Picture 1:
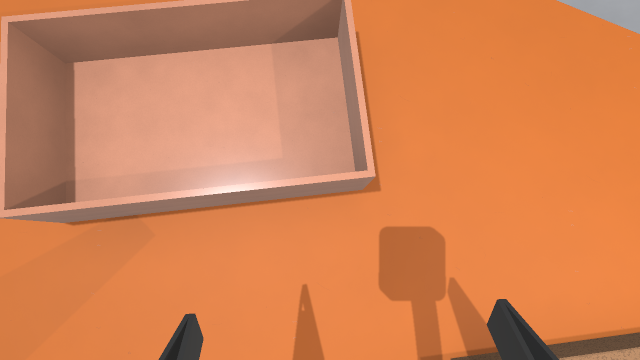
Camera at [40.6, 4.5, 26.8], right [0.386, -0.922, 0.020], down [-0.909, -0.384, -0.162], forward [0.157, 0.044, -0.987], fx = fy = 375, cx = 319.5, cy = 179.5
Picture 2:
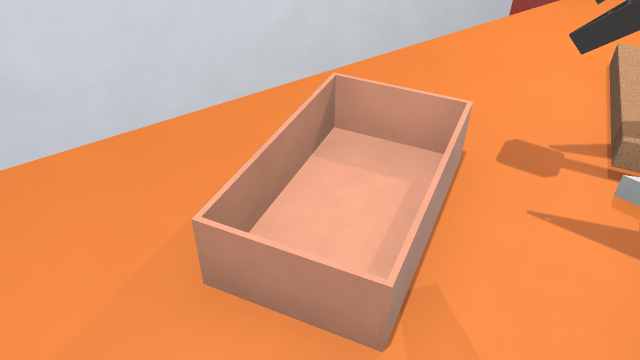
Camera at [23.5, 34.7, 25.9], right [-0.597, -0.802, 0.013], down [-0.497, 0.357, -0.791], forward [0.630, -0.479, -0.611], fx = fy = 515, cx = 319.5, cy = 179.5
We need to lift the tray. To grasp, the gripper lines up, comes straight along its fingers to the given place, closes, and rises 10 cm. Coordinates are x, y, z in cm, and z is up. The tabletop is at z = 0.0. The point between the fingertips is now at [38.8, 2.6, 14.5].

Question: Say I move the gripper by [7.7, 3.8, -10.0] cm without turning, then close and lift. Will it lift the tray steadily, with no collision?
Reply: Yes.

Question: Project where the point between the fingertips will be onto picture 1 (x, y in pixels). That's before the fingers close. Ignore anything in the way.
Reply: [321, 140]

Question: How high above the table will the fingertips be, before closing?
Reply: 4.5 cm

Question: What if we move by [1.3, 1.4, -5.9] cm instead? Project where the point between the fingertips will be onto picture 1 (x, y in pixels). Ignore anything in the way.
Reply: [319, 255]

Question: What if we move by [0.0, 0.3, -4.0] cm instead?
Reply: [332, 296]

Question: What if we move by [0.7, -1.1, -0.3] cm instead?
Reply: [384, 310]

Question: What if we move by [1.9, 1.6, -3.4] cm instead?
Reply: [321, 243]

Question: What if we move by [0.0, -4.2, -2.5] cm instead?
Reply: [444, 350]
